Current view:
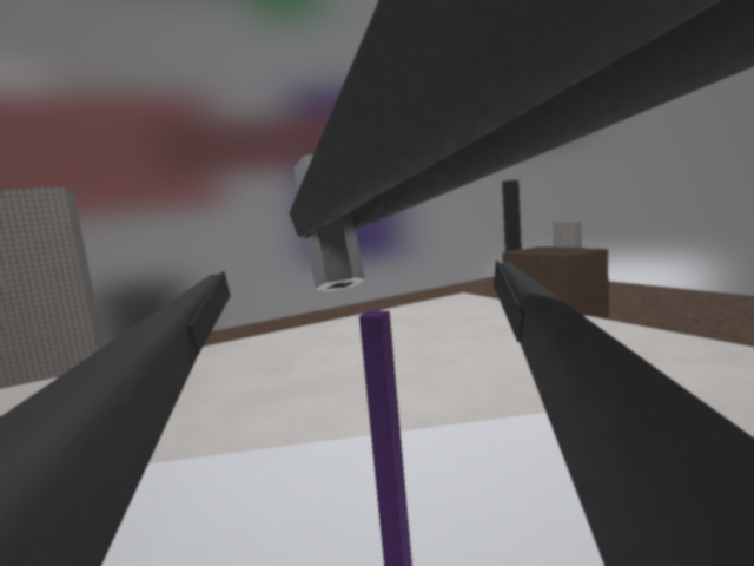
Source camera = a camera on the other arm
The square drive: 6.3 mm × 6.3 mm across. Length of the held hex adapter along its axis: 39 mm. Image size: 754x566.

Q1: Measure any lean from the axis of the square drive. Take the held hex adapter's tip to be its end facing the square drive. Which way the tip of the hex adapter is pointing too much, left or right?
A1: It points too much to the right.

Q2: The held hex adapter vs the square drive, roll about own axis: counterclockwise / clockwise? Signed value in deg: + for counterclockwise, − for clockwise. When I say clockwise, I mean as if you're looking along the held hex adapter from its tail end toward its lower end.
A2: -26.5

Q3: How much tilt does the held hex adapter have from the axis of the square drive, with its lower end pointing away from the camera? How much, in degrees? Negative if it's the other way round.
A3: -20.3

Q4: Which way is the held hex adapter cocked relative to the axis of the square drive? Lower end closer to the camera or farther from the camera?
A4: Closer

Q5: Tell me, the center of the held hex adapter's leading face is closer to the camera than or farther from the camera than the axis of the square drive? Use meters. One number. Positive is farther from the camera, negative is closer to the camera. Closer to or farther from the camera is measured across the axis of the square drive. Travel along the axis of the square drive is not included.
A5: 0.0150

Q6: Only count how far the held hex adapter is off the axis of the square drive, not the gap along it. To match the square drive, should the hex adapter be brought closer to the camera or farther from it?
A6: Closer
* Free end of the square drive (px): (374, 313)
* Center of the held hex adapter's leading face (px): (340, 285)
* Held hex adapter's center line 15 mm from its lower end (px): (331, 236)
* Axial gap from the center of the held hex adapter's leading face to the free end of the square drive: 0.0060 m
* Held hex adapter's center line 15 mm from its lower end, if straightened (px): (335, 233)
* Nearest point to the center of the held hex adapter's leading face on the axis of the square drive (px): (372, 291)
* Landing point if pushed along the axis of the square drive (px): (342, 305)
